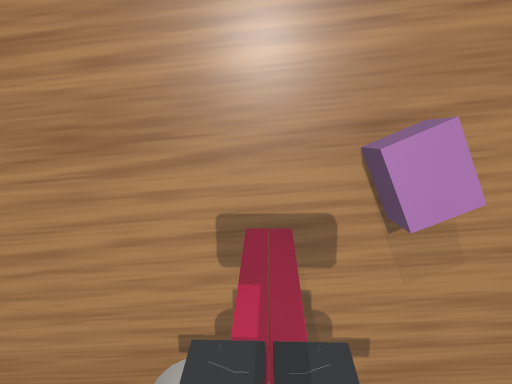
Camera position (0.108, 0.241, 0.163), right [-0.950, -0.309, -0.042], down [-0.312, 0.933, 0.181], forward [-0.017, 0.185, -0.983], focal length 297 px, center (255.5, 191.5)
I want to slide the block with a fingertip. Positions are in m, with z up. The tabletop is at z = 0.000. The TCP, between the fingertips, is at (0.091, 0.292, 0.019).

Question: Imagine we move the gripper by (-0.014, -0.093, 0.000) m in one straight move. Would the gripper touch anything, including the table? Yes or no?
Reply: No

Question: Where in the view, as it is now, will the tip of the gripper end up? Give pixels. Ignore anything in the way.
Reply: (365, 69)

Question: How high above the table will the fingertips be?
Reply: 0.019 m

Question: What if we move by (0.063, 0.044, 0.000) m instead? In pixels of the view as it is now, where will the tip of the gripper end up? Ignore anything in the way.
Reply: (131, 283)

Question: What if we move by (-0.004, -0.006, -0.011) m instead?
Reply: (280, 231)

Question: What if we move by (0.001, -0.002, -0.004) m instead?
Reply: (268, 238)
